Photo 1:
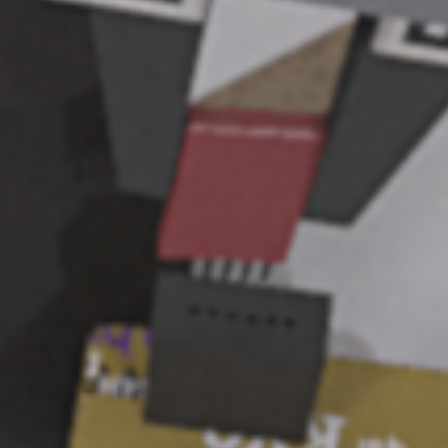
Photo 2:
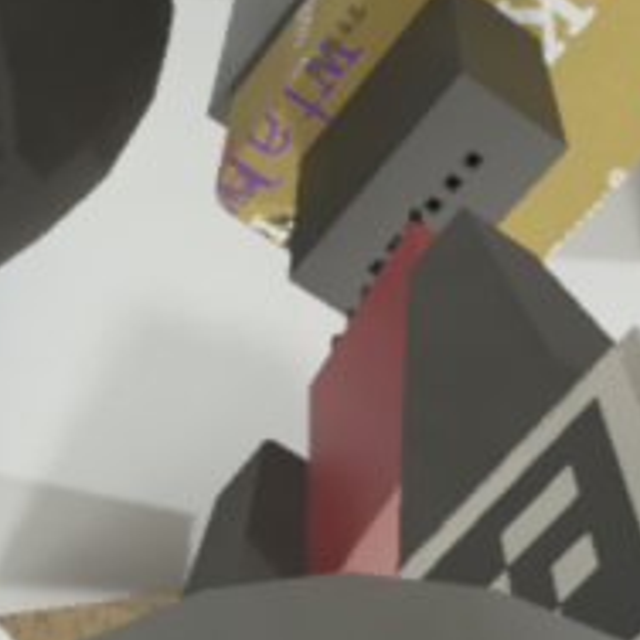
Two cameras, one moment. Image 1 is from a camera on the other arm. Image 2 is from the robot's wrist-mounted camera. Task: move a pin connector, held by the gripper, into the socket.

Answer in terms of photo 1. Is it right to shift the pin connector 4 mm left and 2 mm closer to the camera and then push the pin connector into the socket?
Not yet. That move goes the wrong way. Swing the pin connector's rear end 4° left, pivoting on its tip. Roll it 8° clockwise, as seen from its rear end. Shift the pin connector 4 mm right and 2 mm closer to the camera. Then guide it straight in.

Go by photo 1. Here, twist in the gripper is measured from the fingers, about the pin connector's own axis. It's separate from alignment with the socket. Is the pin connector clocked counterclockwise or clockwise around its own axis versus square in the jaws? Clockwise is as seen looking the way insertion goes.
counterclockwise
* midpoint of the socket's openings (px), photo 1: (242, 315)
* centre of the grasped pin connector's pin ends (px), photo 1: (215, 276)
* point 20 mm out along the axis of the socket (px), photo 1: (257, 228)
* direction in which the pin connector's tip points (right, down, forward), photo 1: [-0.07, 0.45, 0.89]
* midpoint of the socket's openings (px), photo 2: (423, 216)
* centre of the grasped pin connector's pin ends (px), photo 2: (374, 276)
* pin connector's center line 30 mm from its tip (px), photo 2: (394, 499)
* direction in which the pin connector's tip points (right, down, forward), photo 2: [0.01, -0.47, 0.88]
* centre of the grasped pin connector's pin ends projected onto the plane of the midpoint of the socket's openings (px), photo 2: (374, 241)
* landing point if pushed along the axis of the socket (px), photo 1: (212, 300)

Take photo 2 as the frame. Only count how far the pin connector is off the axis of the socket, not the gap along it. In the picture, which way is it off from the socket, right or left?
left

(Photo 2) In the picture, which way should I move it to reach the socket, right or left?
right
